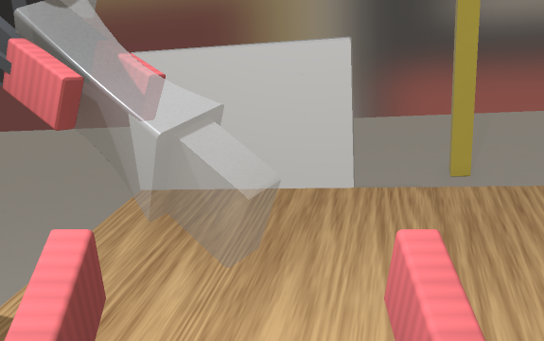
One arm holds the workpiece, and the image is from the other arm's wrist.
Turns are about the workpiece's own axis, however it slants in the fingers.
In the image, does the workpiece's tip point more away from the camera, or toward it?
Toward
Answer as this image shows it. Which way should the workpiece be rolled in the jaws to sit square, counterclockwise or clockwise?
Clockwise
